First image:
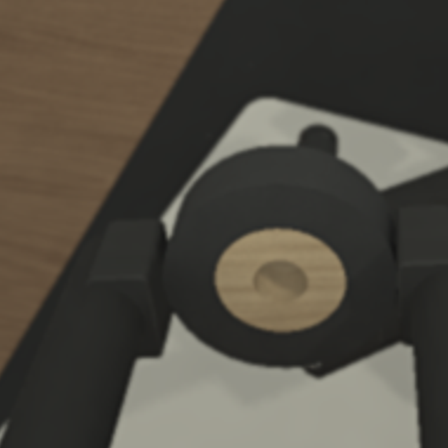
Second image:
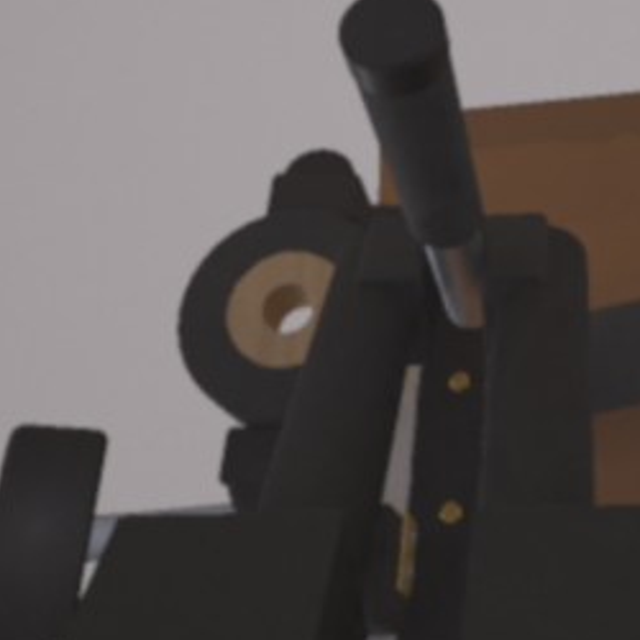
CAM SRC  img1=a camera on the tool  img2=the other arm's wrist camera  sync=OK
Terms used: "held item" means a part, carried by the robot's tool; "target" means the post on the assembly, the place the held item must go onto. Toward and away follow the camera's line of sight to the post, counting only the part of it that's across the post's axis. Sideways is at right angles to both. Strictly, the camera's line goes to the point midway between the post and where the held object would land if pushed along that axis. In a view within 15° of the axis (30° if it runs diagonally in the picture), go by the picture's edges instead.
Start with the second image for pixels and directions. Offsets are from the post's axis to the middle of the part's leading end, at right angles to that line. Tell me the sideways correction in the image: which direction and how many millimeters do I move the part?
Right, 27.7 mm

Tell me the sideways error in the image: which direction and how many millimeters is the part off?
Left, 27.7 mm

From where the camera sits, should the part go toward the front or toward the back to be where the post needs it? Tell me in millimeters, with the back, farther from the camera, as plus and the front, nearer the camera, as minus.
-17.9 mm

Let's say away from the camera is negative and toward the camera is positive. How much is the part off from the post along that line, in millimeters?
-17.9 mm
